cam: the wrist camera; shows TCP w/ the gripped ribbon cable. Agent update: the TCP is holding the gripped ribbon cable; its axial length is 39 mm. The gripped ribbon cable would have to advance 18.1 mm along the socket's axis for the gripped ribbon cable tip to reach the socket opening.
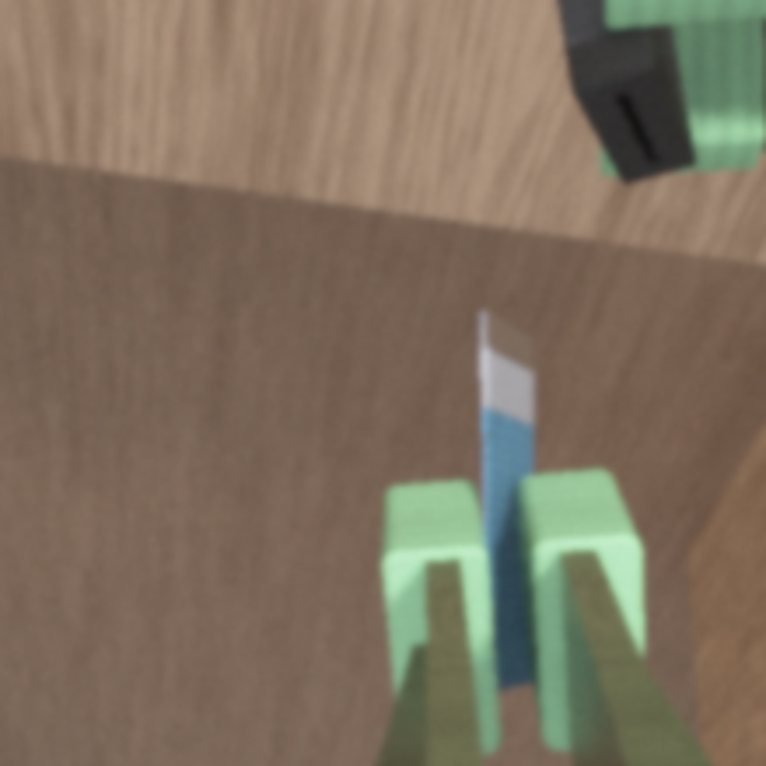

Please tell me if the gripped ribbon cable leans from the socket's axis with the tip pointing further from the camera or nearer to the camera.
nearer

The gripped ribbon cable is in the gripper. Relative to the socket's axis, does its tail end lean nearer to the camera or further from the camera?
further

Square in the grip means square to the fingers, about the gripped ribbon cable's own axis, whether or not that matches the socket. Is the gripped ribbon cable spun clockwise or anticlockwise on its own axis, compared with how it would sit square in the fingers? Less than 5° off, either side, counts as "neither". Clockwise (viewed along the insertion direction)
anticlockwise

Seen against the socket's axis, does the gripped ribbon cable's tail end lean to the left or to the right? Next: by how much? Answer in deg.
7.5° left

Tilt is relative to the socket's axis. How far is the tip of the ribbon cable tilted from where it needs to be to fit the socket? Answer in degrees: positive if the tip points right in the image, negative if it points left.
+7.5°

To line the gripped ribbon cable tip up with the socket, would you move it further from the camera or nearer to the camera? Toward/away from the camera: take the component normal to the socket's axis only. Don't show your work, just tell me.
nearer

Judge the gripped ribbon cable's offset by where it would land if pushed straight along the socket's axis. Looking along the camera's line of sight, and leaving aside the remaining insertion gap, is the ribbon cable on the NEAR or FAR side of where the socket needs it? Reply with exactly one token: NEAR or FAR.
FAR

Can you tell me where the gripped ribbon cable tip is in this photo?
[508, 325]

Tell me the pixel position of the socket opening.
[638, 132]

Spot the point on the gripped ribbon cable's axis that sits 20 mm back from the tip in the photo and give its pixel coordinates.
[510, 509]

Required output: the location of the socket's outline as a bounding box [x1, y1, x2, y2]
[615, 94, 659, 166]

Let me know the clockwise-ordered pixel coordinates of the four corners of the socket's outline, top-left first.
[615, 97], [626, 94], [659, 163], [649, 166]

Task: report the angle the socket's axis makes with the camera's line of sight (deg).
63.9

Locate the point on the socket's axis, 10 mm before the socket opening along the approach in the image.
[653, 217]

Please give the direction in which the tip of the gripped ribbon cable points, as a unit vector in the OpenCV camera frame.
[0.00, -1.00, 0.09]

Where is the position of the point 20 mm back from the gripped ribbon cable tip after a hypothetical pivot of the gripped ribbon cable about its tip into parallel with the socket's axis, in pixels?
[533, 504]

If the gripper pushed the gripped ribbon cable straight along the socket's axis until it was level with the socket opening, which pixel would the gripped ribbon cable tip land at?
[486, 173]
